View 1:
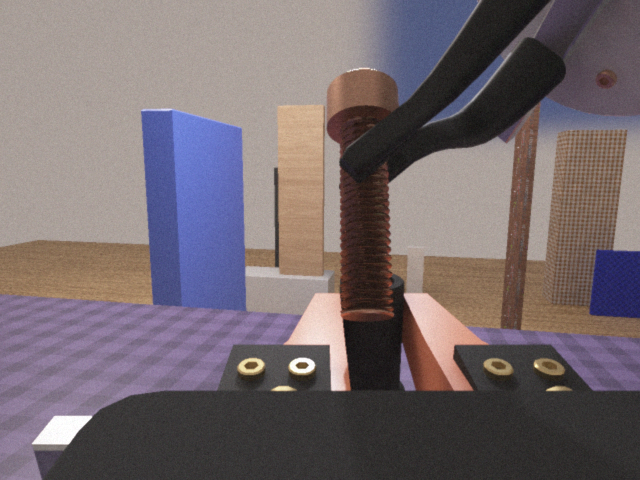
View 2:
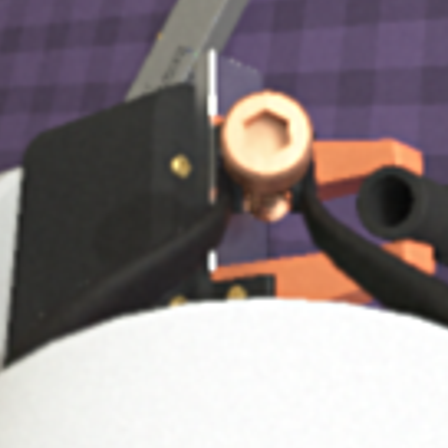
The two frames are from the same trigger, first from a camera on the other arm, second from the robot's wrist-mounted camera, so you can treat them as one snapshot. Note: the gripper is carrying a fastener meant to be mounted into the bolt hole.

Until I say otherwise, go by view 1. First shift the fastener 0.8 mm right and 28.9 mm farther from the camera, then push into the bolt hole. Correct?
No. Tilt the fastener's back end 3° right and 34° closer to the camera, pivoting on its tip. Then make that move, and push it straight in.
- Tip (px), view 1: [367, 317]
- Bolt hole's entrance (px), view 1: [372, 279]
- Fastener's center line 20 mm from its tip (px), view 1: [364, 215]
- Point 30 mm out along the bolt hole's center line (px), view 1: [375, 155]
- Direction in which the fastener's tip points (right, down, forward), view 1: [-0.01, 0.94, -0.33]
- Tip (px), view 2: [266, 200]
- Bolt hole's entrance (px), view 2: [389, 201]
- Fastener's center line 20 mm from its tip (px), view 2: [266, 178]
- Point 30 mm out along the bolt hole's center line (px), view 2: [316, 170]
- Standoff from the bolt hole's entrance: 2.7 mm
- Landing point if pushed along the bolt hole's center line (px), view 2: [273, 202]
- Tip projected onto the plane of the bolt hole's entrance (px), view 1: [366, 330]
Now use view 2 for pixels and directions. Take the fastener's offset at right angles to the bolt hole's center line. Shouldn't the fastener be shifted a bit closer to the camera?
Yes
